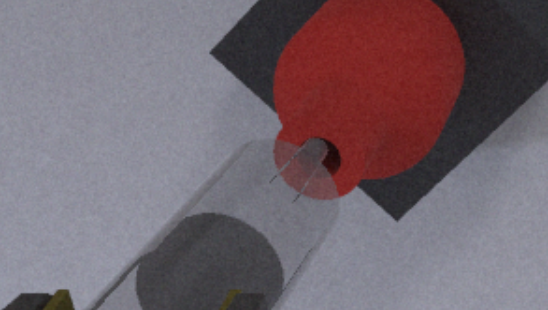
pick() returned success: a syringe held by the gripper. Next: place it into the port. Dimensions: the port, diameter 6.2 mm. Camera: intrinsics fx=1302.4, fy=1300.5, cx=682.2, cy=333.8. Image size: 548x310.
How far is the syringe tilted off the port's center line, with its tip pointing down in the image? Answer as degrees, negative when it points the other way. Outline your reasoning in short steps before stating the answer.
Tip at (316, 148)
30 mm back along its center line: (246, 238)
If it were straight, that would be at (252, 238)
The difference has a component of 0.4 px up in the image
At about 7.9 px/mm, that's 0.4 / 7.9 = 0.1 mm
Its rear end leans asin(0.1 / 30) = 0° that way
Final answer: 0

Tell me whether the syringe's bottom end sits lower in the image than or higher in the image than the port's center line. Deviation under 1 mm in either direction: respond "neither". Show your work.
Tip at (316, 148), port at (319, 158)
Gap along the axis ≈ 4.0 mm
Pushed straight in, it lands at (323, 138)
Its miss has a component of 19.3 px up in the image
Scale that way ≈ 6.79 px/mm
Offset = 19.3 / 6.79 = 2.8 mm
Final answer: higher

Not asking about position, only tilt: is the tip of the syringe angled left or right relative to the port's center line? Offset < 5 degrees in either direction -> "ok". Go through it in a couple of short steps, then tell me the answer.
Tip at (316, 148)
30 mm back along its center line: (246, 238)
If it were straight, that would be at (252, 238)
The difference has a component of 6.5 px left
At about 8.53 px/mm, that's 6.5 / 8.53 = 0.8 mm
Its rear end leans asin(0.8 / 30) = 2° that way, so its tip points right
Final answer: ok
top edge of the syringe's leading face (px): (314, 137)
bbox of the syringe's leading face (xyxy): [304, 137, 327, 159]
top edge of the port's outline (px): (316, 137)
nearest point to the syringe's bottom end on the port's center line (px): (312, 168)
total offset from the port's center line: 3.0 mm
